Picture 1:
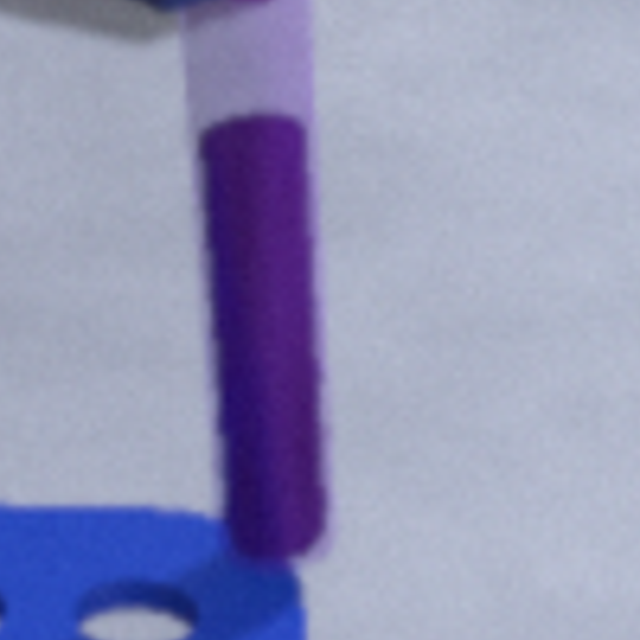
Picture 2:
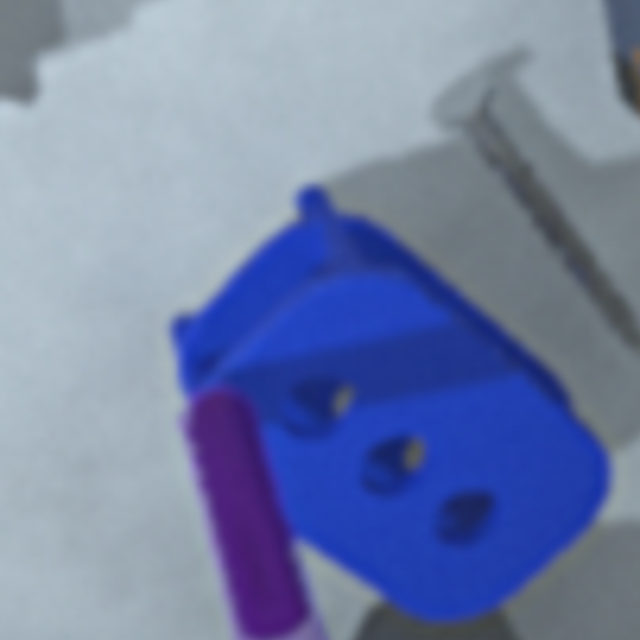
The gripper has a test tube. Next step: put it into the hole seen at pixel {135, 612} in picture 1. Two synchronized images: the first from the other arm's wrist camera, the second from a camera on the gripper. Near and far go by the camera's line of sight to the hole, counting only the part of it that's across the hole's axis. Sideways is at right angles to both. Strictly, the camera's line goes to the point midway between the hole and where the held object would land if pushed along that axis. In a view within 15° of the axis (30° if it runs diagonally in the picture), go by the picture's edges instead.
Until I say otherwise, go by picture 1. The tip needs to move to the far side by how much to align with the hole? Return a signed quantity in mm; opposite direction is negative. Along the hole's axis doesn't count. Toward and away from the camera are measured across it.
-8
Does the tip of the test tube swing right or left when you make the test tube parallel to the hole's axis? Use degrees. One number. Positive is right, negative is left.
-6
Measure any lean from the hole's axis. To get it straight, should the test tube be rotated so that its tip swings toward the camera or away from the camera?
Away from the camera
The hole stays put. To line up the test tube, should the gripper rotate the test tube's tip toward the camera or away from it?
Rotate the tip 3° away from the camera.
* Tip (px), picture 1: (277, 547)
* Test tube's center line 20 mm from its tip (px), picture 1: (263, 321)
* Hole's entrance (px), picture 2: (318, 408)
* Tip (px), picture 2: (215, 411)
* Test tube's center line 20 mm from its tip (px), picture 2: (246, 519)
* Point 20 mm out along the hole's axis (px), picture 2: (352, 500)
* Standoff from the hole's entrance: 2 mm
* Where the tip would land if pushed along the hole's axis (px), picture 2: (214, 404)
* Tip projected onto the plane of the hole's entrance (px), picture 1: (276, 564)
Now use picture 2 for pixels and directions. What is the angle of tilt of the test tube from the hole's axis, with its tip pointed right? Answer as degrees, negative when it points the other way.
0
